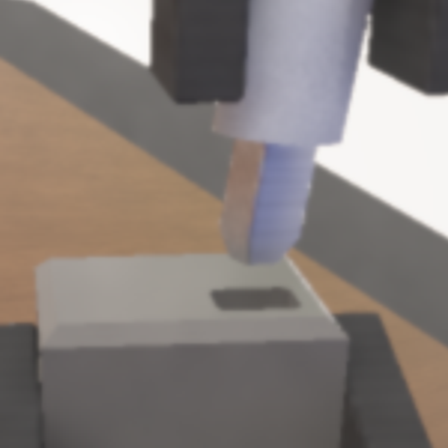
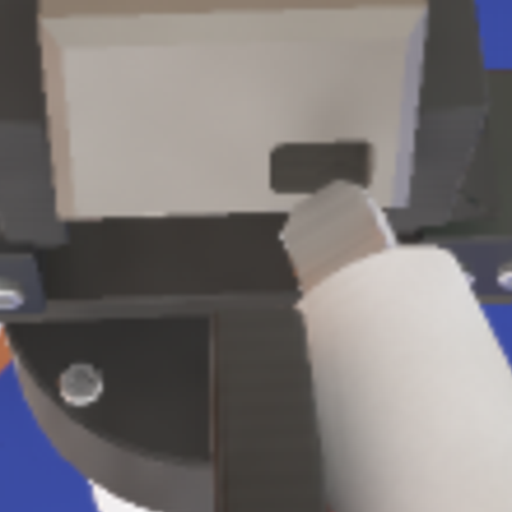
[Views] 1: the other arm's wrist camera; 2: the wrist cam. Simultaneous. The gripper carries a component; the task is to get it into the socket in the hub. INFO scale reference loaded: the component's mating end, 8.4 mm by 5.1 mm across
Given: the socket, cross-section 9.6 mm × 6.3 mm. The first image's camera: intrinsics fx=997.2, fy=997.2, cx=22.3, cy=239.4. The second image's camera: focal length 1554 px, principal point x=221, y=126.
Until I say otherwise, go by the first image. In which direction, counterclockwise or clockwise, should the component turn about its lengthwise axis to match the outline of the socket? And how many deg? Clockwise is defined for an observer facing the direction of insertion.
Clockwise, 31°
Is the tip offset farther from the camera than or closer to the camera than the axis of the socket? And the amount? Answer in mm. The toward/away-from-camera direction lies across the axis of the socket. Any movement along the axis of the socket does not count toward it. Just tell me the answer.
Closer, 0.1 mm
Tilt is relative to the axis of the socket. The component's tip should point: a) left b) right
b
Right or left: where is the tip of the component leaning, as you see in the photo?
left
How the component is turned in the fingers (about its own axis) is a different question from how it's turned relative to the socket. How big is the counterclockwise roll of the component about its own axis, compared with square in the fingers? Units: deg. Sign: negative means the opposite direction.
31
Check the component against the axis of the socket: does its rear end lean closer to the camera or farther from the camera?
Farther
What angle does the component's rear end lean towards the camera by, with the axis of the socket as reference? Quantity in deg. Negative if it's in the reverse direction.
-6
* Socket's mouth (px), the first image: x=254, y=298
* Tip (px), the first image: x=253, y=260
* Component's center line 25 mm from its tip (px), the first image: x=297, y=35
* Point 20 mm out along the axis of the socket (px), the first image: x=264, y=127
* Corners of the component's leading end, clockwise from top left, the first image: x=227, y=257, x=260, y=254, x=280, y=263, x=247, y=265
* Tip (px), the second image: x=323, y=203
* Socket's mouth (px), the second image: x=322, y=167
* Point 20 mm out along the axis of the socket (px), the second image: x=346, y=328
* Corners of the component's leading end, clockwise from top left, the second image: x=290, y=207, x=340, y=177, x=356, y=198, x=307, y=228
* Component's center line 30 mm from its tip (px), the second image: x=426, y=451
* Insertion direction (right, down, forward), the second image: [-0.05, -0.64, 0.76]
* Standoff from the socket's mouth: 4.7 mm
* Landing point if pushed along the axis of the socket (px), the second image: x=318, y=168
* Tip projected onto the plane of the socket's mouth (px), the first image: x=251, y=298
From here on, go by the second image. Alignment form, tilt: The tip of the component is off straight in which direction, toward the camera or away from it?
The tip is off straight by 3° away from the camera.
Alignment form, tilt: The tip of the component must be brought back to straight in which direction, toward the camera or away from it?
The tip must be brought back 3° toward the camera.
